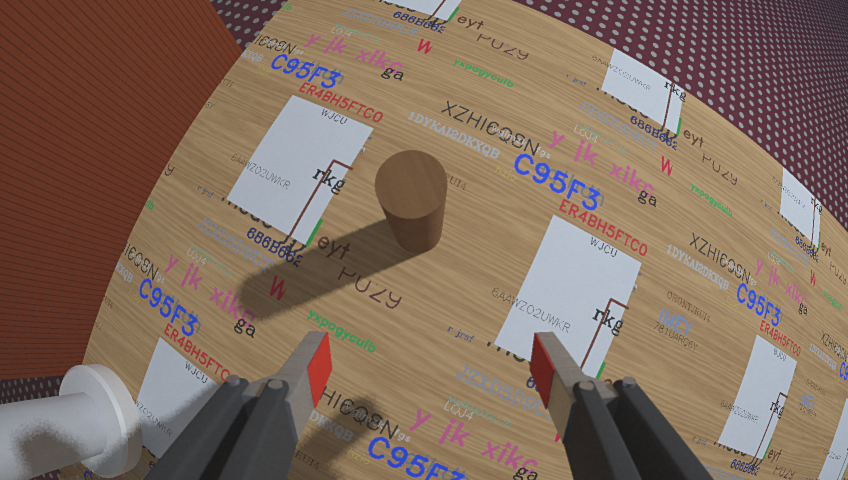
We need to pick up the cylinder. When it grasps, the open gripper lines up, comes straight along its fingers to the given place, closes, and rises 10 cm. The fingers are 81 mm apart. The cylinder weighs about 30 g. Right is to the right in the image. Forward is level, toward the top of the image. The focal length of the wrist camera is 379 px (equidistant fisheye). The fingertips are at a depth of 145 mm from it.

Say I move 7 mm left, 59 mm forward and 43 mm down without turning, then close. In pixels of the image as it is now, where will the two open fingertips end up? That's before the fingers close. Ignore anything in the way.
[342, 231] and [494, 231]

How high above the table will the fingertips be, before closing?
25 mm

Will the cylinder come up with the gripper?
Yes
